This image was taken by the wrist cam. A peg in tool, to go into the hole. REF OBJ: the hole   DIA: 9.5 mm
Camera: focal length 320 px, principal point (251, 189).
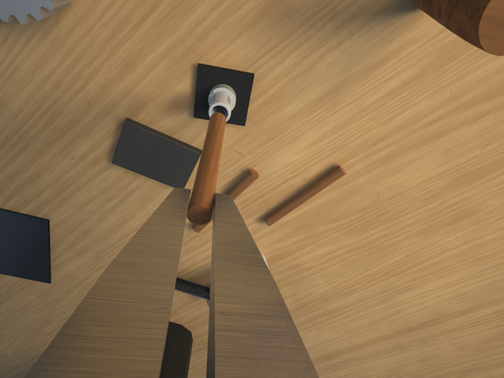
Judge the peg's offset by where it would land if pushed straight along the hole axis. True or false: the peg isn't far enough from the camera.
True

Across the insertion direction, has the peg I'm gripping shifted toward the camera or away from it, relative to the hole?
It has shifted toward the camera.

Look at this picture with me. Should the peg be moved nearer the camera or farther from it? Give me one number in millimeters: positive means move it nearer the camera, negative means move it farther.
-4 mm
